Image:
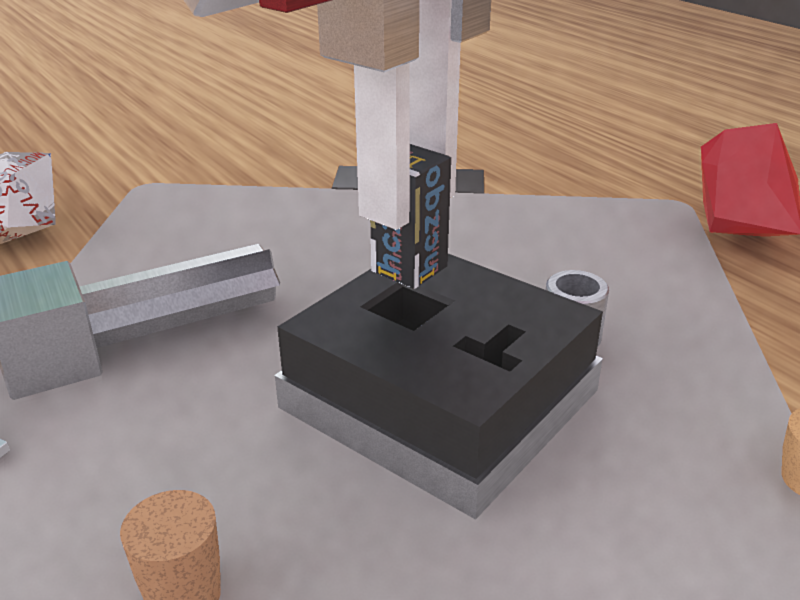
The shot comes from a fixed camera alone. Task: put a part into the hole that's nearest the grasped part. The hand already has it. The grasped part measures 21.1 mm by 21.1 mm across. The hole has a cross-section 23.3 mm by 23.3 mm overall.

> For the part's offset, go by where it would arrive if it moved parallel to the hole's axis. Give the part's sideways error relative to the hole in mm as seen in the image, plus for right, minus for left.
+0.7 mm
